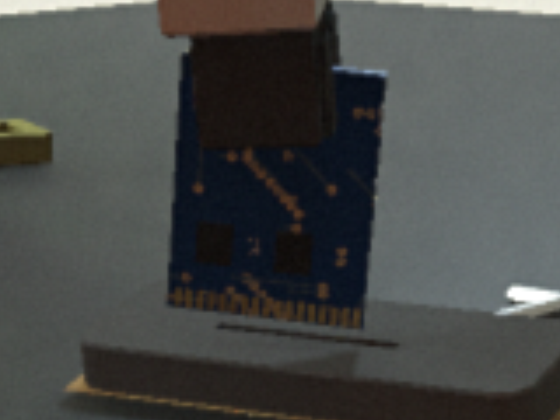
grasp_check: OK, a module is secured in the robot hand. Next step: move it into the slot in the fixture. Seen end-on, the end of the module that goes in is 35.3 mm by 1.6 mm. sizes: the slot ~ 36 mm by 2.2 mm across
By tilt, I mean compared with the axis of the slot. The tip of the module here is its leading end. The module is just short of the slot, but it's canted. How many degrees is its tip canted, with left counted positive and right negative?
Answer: +8.9°
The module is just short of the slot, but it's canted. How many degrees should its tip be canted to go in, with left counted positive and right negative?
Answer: -8.9°
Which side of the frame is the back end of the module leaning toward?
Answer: Right
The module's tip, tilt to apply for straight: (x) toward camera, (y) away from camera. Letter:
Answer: x
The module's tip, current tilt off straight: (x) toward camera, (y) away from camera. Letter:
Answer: y
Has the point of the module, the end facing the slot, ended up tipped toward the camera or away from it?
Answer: Away from it
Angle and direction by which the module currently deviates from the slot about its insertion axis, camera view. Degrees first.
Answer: 19.1° counterclockwise
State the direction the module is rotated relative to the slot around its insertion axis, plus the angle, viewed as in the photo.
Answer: counterclockwise, 19.1°
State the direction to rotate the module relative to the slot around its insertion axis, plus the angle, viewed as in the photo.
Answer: clockwise, 19.1°
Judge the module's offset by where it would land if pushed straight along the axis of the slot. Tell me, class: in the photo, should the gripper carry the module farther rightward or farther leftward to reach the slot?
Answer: It should carry it farther rightward.
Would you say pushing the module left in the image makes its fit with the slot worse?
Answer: Yes
